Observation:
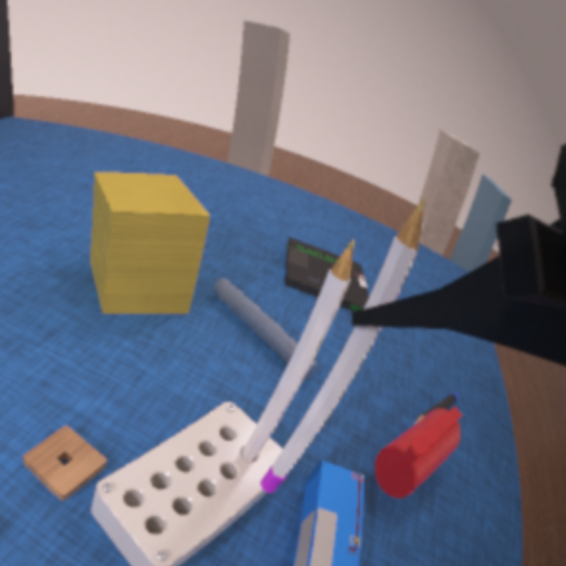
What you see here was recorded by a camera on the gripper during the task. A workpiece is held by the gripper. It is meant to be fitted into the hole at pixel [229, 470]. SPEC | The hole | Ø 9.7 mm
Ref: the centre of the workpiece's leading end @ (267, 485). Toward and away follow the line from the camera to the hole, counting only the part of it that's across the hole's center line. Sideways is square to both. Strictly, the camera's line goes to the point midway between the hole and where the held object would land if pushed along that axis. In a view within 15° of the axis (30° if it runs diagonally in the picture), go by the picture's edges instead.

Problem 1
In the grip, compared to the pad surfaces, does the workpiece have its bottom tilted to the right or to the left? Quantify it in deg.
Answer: 0 degrees
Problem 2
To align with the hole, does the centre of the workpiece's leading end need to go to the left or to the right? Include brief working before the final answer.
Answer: Bottom at (267, 485), hole at (229, 470)
Gap along the axis ≈ 8.2 mm
Pushed straight in, it lands at (261, 494)
Its miss has a component of 39.9 px to the right
Scale that way ≈ 1.9 px/mm
Offset = 39.9 / 1.9 = 21.0 mm
=> Left
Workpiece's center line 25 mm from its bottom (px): (289, 456)
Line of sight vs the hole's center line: 39 degrees
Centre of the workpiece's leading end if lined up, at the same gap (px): (234, 461)
